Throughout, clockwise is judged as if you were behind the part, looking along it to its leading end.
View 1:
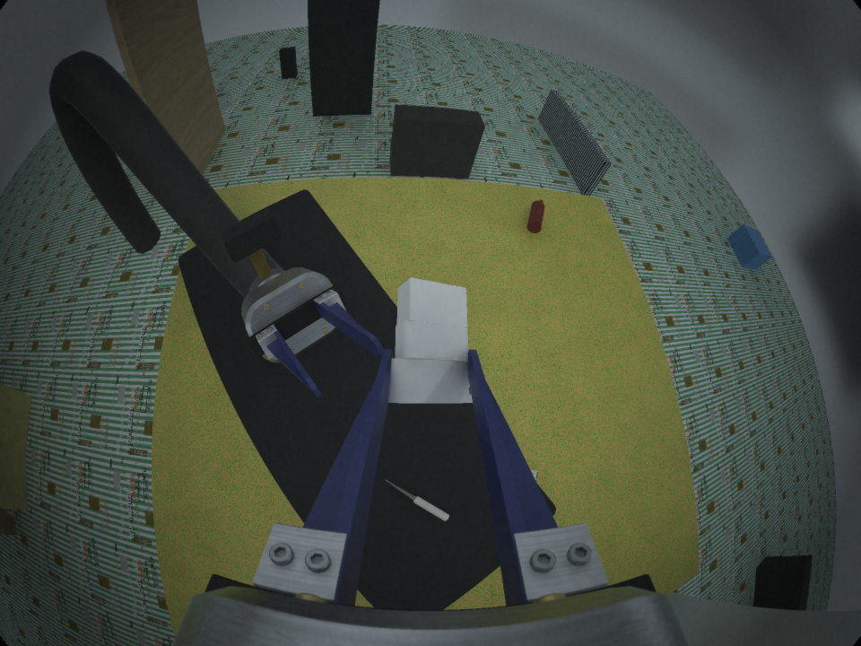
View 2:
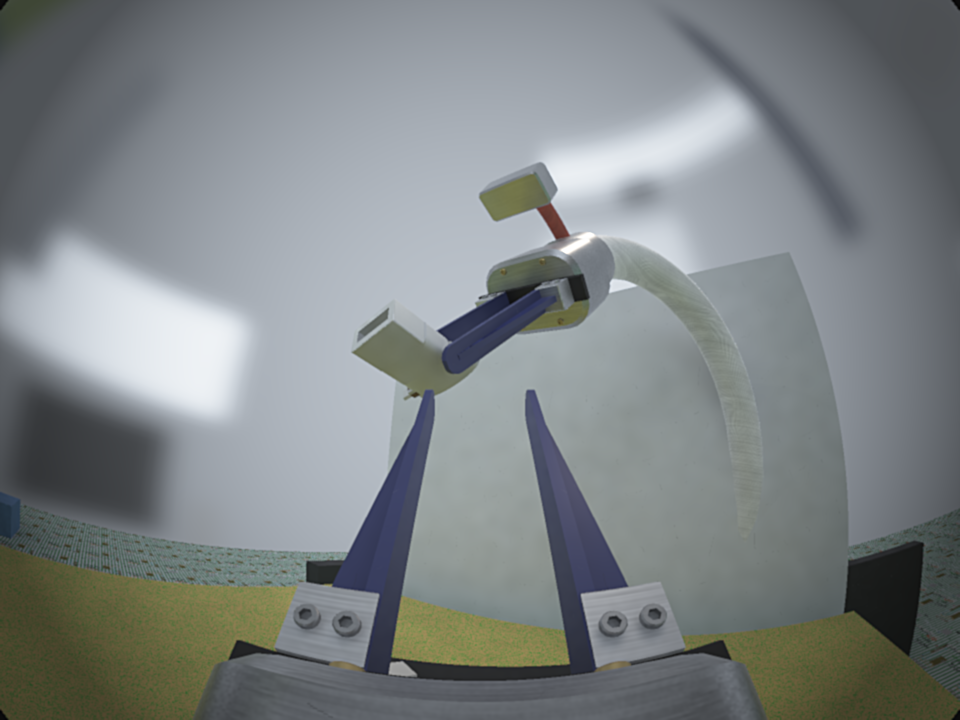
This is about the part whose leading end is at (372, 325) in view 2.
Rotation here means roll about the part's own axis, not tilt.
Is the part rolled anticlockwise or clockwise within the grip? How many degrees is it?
clockwise, 28°
